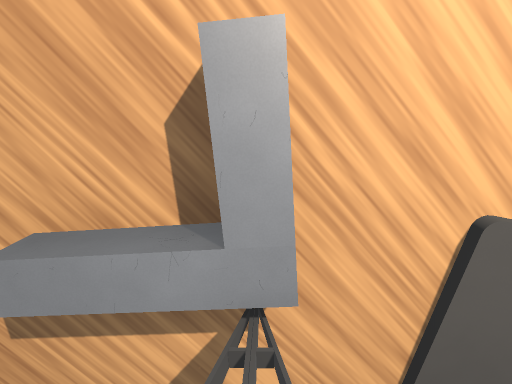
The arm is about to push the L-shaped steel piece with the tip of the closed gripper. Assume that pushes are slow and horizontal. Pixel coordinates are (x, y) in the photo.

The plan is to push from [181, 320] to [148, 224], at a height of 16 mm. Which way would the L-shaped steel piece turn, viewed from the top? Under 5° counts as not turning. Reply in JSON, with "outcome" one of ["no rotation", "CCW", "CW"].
{"outcome": "CW"}
